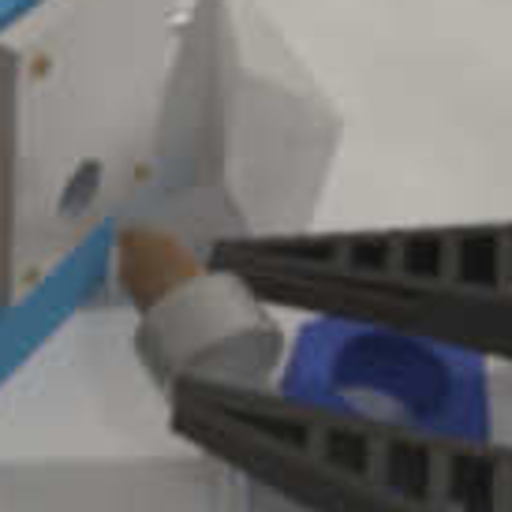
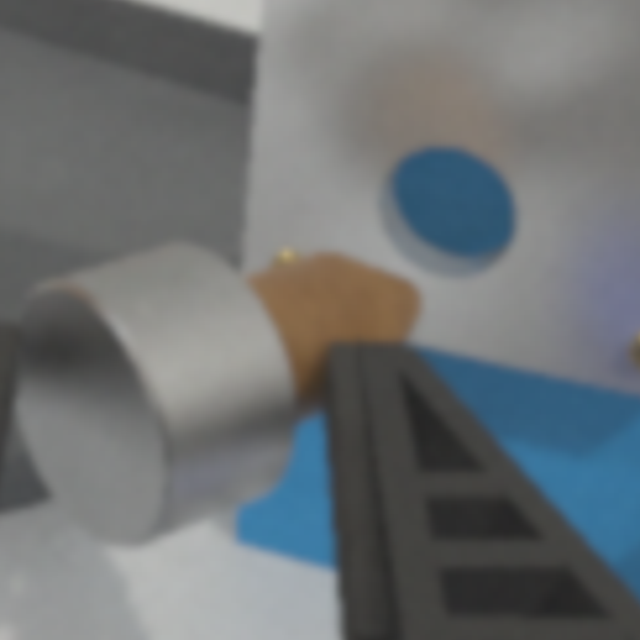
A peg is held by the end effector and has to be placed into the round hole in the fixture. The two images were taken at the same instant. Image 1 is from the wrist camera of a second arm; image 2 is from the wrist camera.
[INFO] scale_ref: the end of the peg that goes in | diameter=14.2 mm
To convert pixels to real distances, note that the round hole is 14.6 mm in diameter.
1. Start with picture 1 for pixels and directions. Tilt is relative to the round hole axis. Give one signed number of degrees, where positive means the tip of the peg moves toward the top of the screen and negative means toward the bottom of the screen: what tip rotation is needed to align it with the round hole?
-21
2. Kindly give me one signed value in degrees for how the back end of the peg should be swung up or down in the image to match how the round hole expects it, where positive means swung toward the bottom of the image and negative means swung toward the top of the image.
-21°
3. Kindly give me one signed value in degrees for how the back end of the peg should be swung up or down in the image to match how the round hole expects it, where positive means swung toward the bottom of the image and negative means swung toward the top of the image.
-21°
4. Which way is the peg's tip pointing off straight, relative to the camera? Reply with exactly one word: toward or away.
away
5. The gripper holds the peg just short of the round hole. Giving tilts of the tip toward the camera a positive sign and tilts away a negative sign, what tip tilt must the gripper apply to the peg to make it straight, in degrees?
+21°
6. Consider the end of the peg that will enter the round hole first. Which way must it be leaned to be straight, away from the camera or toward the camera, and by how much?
Toward the camera, 21°
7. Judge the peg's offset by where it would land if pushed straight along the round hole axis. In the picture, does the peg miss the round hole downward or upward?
It misses downward in the picture.
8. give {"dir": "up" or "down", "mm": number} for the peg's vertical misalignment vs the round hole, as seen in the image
{"dir": "down", "mm": 2.6}
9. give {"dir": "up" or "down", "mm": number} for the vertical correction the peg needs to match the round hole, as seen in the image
{"dir": "up", "mm": 2.6}
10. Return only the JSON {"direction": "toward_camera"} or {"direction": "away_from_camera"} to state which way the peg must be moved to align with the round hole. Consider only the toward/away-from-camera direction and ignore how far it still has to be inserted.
{"direction": "toward_camera"}
